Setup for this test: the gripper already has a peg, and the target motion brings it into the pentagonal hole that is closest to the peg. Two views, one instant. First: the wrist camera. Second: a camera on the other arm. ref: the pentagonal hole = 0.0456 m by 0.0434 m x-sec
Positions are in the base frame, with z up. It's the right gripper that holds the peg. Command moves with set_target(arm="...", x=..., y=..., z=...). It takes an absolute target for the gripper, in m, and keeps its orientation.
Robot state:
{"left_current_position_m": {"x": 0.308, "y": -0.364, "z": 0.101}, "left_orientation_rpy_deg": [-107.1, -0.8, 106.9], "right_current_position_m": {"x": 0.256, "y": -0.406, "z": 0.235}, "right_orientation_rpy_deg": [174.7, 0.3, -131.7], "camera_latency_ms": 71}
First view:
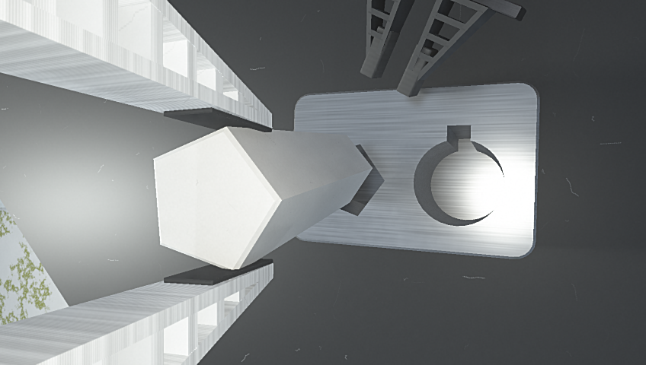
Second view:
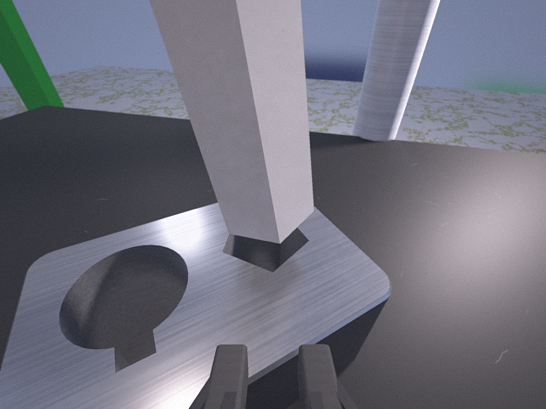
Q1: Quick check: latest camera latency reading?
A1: 71 ms
